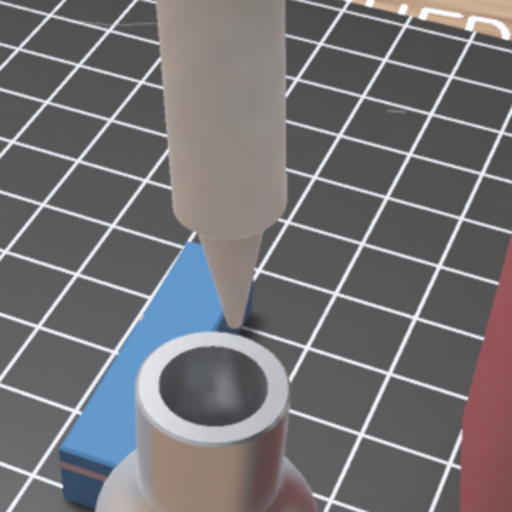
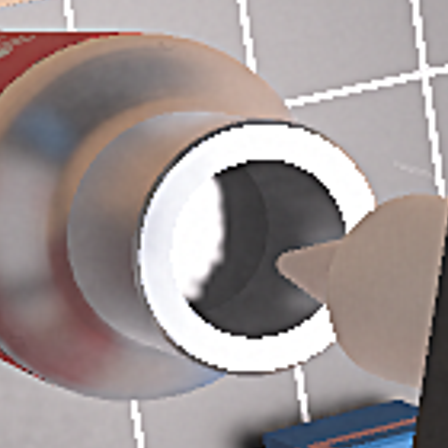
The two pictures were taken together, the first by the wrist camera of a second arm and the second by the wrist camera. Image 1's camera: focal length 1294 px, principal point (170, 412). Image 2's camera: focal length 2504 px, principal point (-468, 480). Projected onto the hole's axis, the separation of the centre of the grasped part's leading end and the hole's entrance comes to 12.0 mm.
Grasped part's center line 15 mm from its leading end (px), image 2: (399, 285)
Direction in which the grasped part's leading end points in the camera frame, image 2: [-0.18, -0.18, 0.97]
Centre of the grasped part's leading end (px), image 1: (234, 323)

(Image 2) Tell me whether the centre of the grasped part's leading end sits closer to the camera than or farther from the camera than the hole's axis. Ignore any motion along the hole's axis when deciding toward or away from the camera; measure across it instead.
Closer

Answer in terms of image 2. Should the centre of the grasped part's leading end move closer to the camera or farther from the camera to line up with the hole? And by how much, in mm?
Farther, 2.5 mm
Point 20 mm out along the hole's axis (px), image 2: (372, 276)
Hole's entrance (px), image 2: (260, 249)
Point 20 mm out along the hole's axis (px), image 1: (219, 261)
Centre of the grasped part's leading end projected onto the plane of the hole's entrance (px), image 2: (225, 248)
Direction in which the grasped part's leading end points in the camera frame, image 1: [0.07, 0.70, 0.71]
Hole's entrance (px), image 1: (213, 385)
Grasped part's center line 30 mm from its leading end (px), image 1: (224, 91)
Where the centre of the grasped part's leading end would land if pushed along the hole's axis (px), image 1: (230, 395)

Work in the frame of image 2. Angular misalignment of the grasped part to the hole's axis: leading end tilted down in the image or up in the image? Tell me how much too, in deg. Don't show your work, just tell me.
Down, 1.2°
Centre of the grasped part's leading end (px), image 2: (287, 263)

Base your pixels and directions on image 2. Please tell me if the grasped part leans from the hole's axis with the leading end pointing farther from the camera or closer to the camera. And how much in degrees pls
Closer, 5.2°
